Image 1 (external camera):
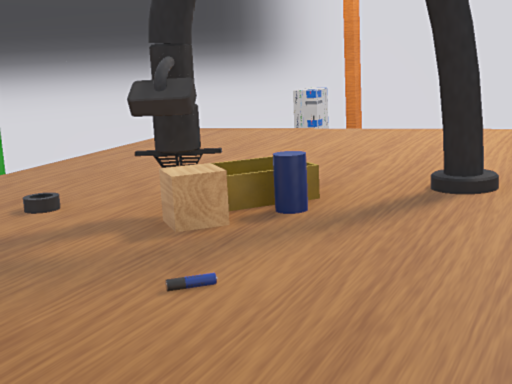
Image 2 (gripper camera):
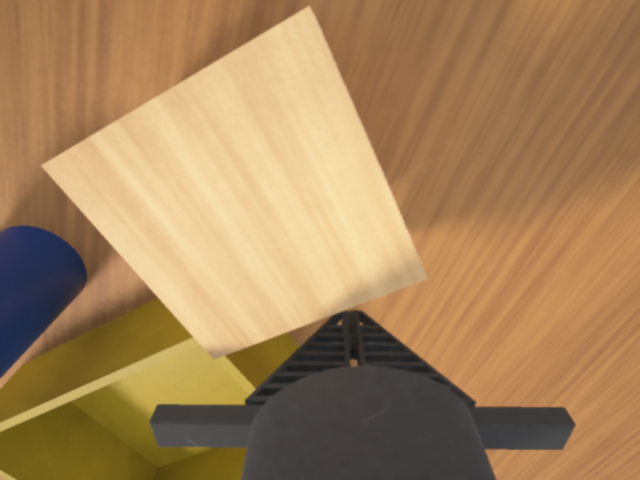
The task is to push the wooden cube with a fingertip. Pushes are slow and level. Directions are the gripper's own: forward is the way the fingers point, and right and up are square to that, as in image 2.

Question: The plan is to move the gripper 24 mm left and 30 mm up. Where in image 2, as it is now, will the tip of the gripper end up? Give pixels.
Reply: [280, 245]

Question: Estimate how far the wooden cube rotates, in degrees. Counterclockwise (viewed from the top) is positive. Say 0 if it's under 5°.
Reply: -25
